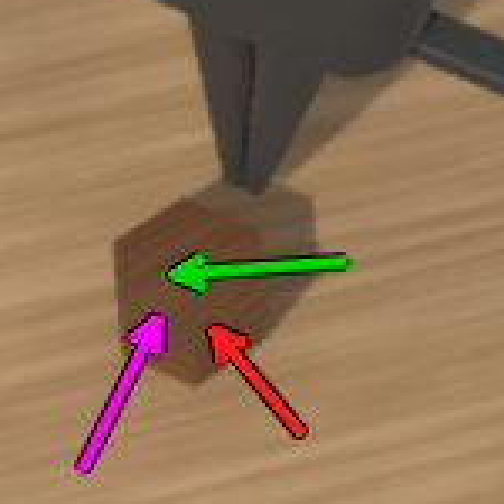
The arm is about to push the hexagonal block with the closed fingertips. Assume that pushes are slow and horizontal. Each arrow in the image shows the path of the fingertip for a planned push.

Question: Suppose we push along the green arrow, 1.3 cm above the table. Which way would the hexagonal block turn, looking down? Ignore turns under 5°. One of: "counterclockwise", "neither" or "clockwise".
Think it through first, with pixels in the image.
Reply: The push goes from (343, 261) to (174, 274).
In the image, it goes mostly left.
The center of mass is at (189, 294).
The push's line passes above the center of mass.
Pushing left, above the center of mass, turns it counterclockwise.
Answer: counterclockwise
